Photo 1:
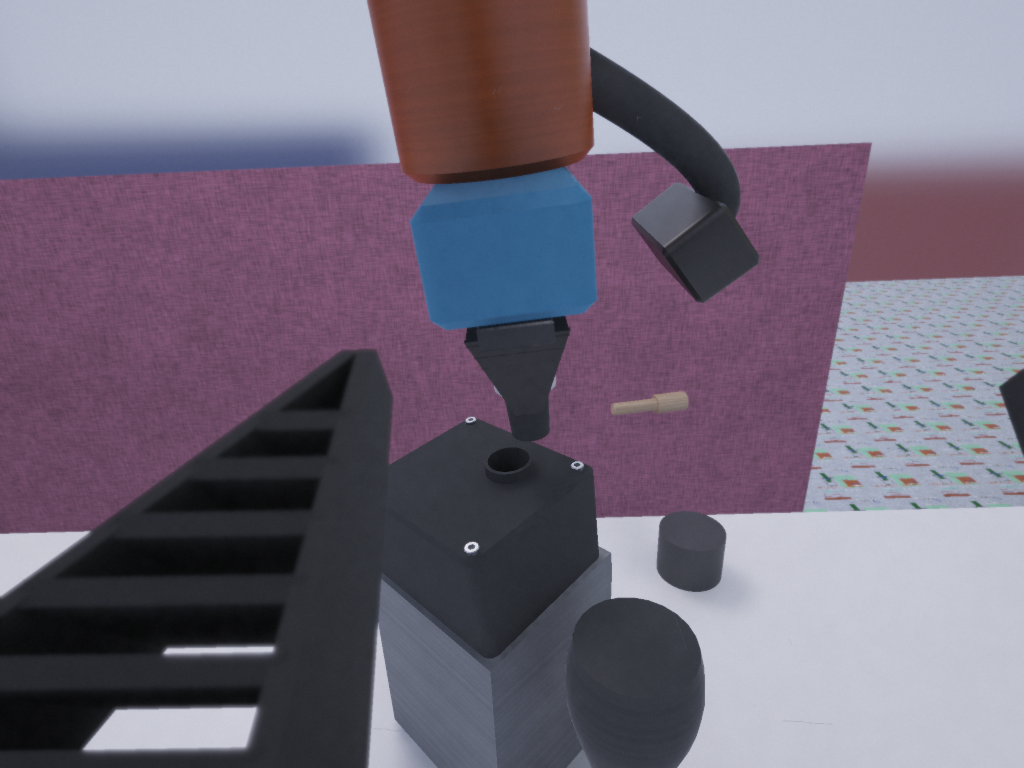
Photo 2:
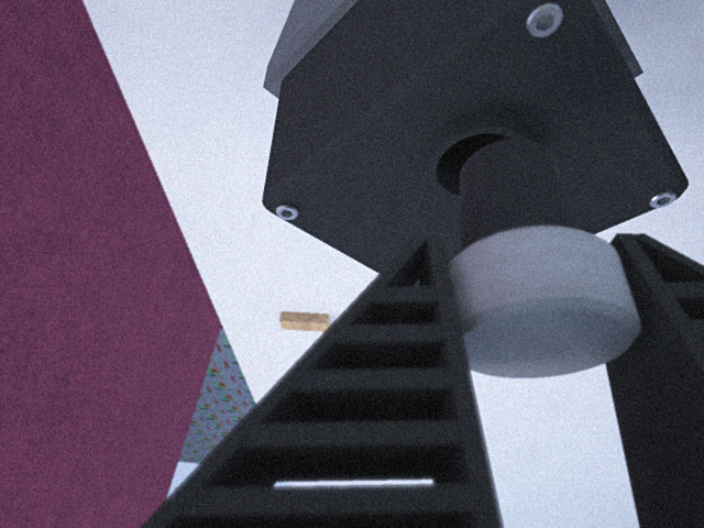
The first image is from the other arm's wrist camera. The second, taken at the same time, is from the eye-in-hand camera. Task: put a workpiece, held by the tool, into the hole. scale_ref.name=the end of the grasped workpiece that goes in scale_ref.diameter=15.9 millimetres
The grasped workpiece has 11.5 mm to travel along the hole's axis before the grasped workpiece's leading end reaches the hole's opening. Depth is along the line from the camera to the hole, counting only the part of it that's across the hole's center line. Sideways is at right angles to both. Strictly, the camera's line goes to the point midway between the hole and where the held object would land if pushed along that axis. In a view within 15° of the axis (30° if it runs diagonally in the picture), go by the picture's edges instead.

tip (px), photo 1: (530, 431)
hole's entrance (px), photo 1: (508, 459)
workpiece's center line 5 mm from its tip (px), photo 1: (529, 419)
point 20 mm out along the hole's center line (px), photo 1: (501, 414)
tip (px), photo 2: (505, 174)
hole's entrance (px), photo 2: (479, 167)
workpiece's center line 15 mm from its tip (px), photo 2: (520, 252)
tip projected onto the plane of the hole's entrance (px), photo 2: (494, 125)
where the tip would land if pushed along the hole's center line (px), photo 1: (534, 457)
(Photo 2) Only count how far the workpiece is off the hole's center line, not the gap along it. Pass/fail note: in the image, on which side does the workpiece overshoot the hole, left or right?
Right
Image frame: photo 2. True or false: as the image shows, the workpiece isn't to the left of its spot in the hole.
True
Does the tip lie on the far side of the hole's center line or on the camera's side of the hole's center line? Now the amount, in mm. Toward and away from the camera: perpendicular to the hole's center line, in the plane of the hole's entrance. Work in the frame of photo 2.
9.0 mm to the camera's side
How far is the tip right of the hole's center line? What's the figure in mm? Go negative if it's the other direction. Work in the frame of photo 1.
9.8
